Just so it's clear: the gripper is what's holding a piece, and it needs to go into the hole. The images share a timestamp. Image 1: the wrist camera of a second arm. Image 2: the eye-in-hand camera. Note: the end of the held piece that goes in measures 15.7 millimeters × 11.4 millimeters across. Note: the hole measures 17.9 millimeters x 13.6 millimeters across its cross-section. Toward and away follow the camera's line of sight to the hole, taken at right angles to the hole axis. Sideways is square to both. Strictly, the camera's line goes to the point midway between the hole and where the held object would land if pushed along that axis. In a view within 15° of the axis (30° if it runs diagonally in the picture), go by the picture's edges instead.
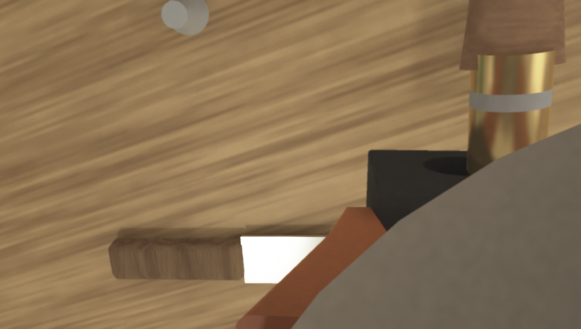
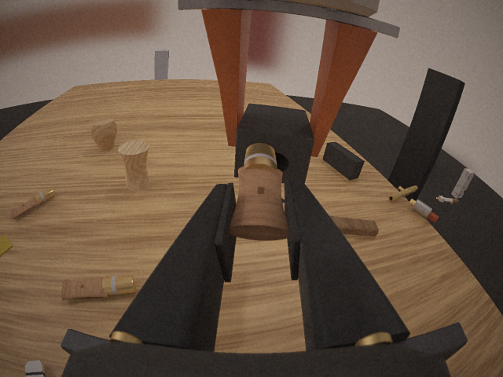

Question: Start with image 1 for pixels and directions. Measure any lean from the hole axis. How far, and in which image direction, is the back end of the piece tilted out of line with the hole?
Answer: 3.0° to the left
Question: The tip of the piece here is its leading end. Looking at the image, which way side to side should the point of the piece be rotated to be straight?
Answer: Left
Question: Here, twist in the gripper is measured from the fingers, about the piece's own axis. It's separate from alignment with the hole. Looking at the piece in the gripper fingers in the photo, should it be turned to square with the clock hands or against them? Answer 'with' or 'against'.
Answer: against
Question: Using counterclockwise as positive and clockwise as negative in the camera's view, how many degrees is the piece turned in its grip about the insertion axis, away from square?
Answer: -8.4°
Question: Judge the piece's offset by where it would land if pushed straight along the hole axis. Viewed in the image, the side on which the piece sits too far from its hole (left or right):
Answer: Right
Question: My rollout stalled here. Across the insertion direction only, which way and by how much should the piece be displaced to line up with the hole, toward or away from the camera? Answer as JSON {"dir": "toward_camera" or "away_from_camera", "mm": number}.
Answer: {"dir": "away_from_camera", "mm": 3.7}
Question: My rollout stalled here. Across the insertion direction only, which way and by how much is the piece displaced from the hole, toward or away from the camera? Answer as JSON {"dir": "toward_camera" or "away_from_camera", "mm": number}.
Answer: {"dir": "toward_camera", "mm": 3.7}
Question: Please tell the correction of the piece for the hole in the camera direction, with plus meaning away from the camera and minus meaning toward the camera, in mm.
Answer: +3.7 mm
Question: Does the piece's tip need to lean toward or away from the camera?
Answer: It needs to lean toward the camera.
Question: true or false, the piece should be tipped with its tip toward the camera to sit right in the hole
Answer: true
